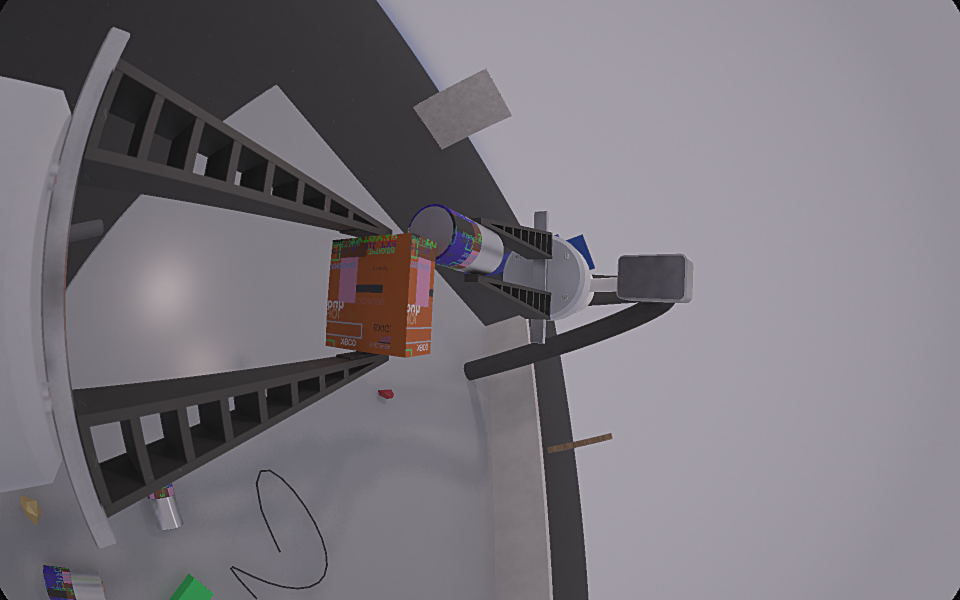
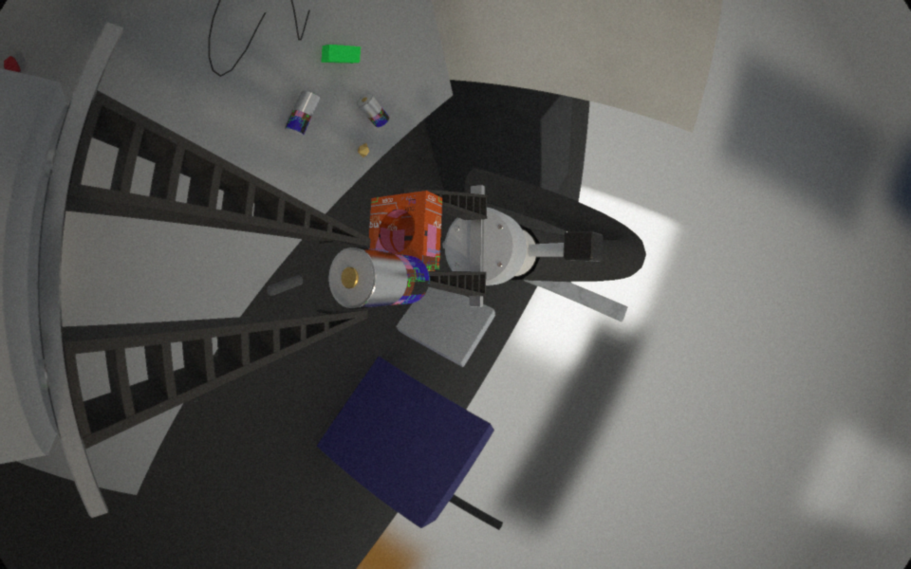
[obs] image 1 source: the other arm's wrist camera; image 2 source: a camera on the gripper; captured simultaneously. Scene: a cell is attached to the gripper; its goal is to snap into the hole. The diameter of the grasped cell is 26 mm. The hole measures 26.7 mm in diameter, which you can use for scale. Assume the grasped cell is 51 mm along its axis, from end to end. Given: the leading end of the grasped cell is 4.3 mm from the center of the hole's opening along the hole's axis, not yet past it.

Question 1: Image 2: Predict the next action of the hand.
Tilt the cell's rear end 6° away from the viewer, pivoting on its tip. Move the cell 26.6 mm toward the top of the picture and 19.3 mm away from the viewer. Then guide it straight in.
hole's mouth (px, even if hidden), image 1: [389, 298]
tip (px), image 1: [429, 232]
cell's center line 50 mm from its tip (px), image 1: [482, 252]
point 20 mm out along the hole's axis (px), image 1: [414, 300]
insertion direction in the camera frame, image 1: [-0.36, -0.06, -0.93]
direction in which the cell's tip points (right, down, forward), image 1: [-0.46, -0.06, -0.89]
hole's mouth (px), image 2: [393, 230]
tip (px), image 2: [408, 279]
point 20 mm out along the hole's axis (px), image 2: [371, 224]
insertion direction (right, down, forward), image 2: [0.45, 0.01, 0.89]
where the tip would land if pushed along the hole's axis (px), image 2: [412, 279]
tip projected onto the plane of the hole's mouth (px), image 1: [424, 230]
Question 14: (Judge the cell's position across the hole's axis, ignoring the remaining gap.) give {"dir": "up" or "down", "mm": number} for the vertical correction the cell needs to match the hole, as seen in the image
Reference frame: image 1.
{"dir": "down", "mm": 31.8}
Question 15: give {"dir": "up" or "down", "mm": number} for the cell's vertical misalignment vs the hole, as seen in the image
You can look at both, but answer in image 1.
{"dir": "up", "mm": 31.8}
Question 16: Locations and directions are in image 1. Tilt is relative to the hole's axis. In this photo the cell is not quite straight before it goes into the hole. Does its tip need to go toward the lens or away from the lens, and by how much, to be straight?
Toward the lens, 5°
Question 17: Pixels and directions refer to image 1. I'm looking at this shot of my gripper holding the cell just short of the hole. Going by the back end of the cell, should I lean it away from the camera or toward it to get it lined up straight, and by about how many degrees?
Away from the camera, 5°
